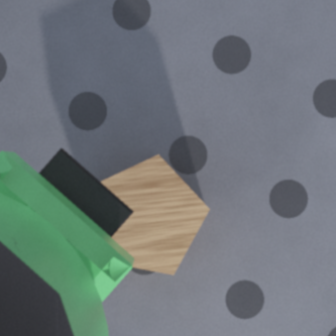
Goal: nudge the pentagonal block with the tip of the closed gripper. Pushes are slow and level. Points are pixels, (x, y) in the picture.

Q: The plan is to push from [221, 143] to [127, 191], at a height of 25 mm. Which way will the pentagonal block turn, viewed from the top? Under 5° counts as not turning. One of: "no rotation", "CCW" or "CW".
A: CCW
